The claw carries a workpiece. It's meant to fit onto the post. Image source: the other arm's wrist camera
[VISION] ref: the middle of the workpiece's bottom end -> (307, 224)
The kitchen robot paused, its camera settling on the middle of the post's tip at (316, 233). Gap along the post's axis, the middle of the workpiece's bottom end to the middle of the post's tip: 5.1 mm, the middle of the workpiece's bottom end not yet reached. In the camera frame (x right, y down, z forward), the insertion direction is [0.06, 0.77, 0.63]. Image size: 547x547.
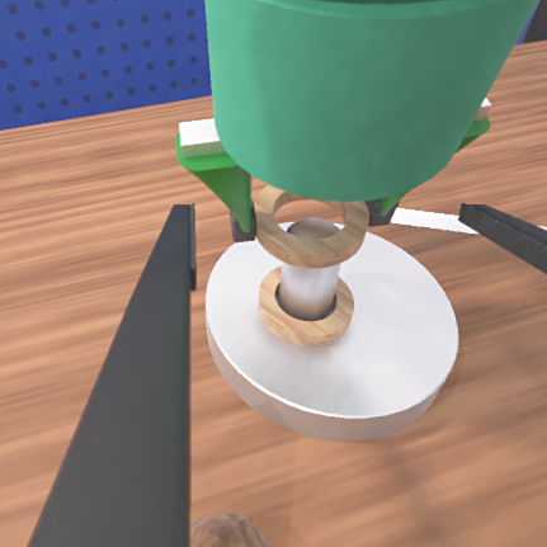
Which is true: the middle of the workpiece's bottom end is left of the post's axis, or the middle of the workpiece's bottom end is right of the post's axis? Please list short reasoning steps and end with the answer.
Lower end at (307, 224), post at (316, 233)
Gap along the axis ≈ 5.1 mm
Pushed straight on, it lands at (306, 234)
Its miss has a component of 9.2 px left
Scale that way ≈ 2.65 px/mm
Offset = 9.2 / 2.65 = 3.5 mm
Final answer: left
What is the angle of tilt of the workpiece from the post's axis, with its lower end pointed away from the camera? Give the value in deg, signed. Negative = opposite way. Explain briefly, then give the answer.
If it were straight, the workpiece would be seen about 50° from end-on
It's seen about 42° from end-on
Its tail end leans 50 - 42 = 8° towards the camera, so its lower end points away from the camera
Final answer: +8
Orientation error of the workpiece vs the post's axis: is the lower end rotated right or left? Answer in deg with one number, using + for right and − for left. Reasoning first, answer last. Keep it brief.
Lower end at (307, 224)
10 mm back along its center line: (310, 206)
If it were straight, that would be at (310, 204)
The difference has a component of 0.2 px left
At about 2.81 px/mm, that's 0.2 / 2.81 = 0.1 mm
Its tail end leans asin(0.1 / 10) = 1° that way, so its lower end points right
Final answer: +1
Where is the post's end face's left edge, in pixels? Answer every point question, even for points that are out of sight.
(291, 229)
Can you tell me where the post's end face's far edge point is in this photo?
(318, 218)
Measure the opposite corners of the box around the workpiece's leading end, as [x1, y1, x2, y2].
[253, 187, 365, 268]
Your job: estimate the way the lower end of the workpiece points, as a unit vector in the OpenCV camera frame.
[0.11, 0.68, 0.72]
